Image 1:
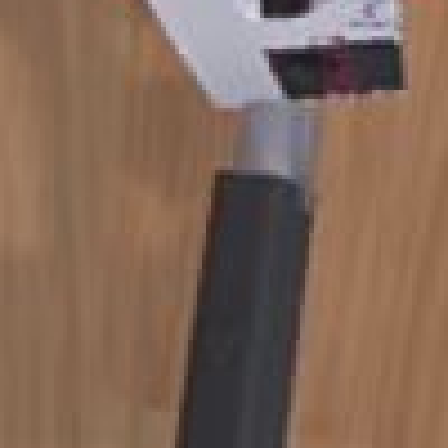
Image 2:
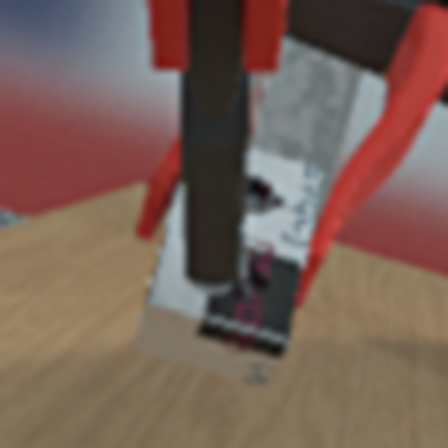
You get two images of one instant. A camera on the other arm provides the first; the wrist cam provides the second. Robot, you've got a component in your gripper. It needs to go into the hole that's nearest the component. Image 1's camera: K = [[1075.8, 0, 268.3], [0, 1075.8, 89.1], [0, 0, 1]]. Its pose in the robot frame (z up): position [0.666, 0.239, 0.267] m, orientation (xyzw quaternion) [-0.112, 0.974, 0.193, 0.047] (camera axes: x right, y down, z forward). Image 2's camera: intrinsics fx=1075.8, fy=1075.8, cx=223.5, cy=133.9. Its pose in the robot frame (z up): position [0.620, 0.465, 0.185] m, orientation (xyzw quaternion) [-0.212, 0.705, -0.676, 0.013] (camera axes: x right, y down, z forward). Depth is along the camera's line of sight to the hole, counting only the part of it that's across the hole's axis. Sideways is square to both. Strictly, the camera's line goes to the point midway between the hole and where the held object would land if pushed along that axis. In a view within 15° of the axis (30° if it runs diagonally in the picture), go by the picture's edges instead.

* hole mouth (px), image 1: x=305, y=68
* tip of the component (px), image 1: x=276, y=108
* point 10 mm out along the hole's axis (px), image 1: x=309, y=146
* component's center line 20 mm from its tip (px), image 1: x=254, y=271
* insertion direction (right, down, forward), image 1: [-0.03, -0.92, 0.39]
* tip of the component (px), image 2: x=213, y=272
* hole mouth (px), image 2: x=236, y=274
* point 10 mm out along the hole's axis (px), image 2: x=249, y=245
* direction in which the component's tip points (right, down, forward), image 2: [-0.01, 0.55, 0.84]
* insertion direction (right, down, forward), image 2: [-0.21, 0.59, 0.78]
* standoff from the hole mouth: 0.35 cm
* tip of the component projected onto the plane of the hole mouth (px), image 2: x=208, y=282
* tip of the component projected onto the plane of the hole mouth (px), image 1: x=275, y=82
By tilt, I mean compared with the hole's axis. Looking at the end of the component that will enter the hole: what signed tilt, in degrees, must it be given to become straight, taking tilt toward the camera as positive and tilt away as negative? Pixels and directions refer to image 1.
-8°
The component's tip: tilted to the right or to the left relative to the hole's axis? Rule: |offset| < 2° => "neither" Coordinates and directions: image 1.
right
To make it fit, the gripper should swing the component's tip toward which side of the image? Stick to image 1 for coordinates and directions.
Left
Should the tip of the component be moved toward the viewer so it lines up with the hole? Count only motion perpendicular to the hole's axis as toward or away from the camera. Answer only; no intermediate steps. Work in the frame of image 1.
yes
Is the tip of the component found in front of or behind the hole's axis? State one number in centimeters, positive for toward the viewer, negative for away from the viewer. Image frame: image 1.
-0.38
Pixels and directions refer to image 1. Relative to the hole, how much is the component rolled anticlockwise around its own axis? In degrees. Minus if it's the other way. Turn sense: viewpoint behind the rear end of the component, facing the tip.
12
